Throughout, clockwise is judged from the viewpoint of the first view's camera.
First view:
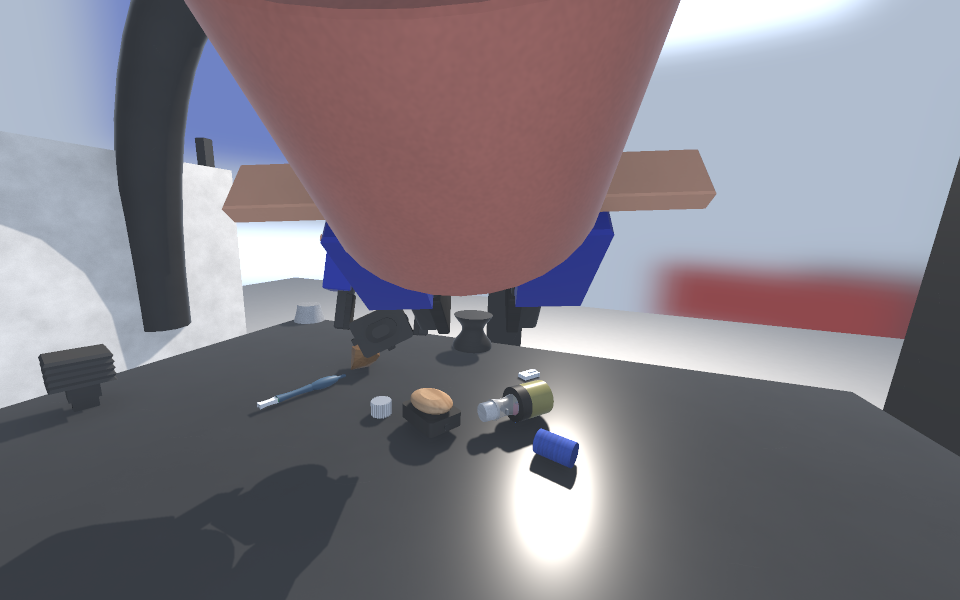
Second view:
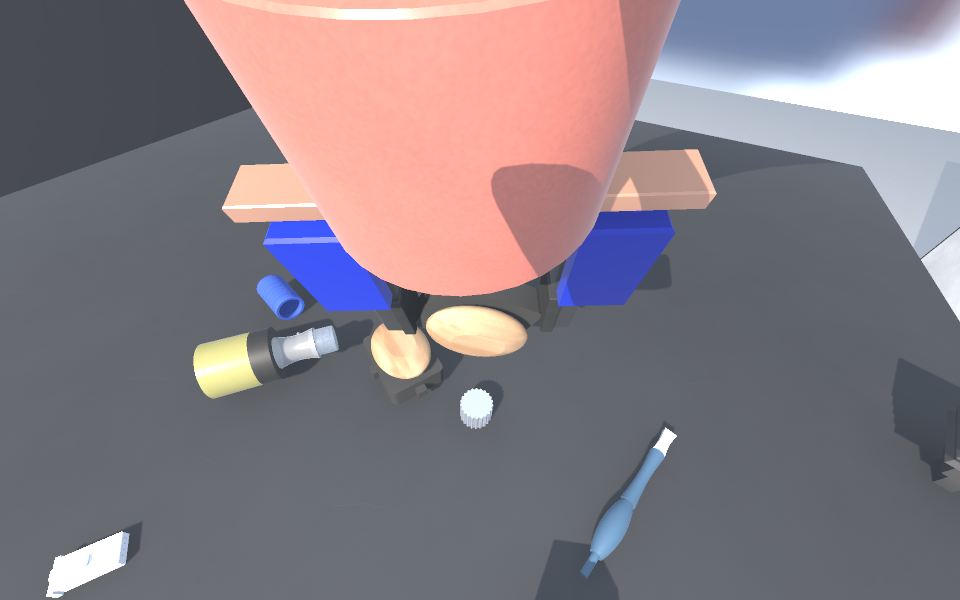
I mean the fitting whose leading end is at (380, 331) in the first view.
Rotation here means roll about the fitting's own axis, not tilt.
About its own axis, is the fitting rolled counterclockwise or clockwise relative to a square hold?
counterclockwise
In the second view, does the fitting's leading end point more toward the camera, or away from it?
away
